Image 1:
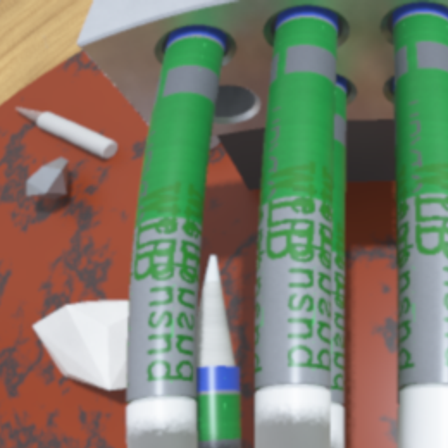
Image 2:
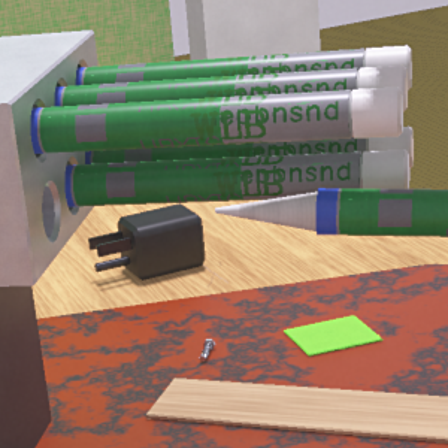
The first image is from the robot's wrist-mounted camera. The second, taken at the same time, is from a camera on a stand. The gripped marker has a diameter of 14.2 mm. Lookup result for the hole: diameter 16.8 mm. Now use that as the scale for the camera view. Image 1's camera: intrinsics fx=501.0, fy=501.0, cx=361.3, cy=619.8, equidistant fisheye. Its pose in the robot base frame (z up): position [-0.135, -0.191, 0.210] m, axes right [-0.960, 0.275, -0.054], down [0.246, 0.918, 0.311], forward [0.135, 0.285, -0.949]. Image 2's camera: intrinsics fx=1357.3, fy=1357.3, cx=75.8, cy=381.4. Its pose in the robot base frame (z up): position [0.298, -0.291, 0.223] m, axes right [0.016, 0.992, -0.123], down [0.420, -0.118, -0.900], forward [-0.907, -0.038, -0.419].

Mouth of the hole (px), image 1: [225, 105]
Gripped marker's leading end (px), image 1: [213, 256]
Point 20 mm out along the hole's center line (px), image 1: [219, 154]
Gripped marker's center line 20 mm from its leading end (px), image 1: [211, 326]
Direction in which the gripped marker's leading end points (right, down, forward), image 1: [0.00, -0.93, -0.36]
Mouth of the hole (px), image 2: [51, 211]
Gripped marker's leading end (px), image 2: [215, 210]
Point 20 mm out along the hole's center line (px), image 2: [111, 209]
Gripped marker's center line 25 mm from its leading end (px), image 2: [295, 211]
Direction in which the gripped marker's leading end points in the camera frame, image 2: [-0.96, -0.04, 0.27]
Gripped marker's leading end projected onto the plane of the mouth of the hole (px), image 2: [52, 216]
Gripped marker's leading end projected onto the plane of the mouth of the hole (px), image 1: [226, 108]
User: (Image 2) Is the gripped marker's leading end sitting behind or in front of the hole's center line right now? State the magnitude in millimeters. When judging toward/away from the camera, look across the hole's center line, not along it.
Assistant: 0.5 mm behind
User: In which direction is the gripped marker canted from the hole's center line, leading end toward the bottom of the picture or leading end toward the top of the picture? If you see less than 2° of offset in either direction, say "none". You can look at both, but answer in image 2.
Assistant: Up
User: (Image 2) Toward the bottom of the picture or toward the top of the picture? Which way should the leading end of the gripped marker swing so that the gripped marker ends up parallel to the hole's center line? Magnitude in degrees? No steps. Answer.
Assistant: 3° down
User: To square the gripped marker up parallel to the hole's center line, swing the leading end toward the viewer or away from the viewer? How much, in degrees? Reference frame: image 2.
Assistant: 1° away
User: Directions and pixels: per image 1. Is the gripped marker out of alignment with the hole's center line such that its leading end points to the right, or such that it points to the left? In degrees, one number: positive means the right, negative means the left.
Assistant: -1
